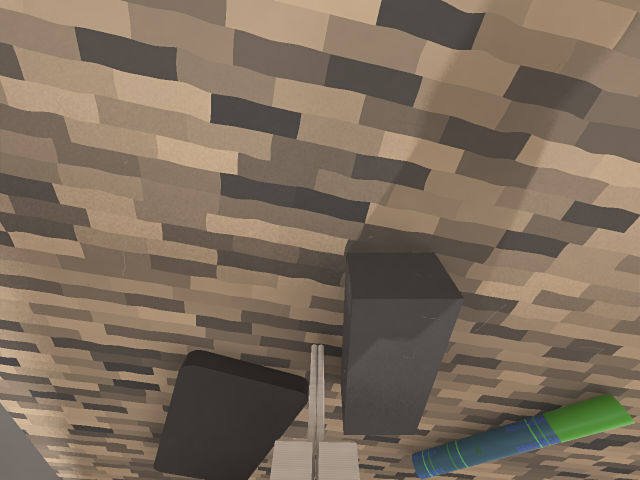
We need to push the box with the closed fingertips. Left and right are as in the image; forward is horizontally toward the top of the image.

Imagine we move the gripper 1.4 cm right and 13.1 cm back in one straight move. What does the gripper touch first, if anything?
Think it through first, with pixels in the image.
Path of the gripper's tip: [317, 353] to [336, 463]
Height above the table: 1.1 cm to 1.1 cm
Nothing is in the way.
Answer: Nothing
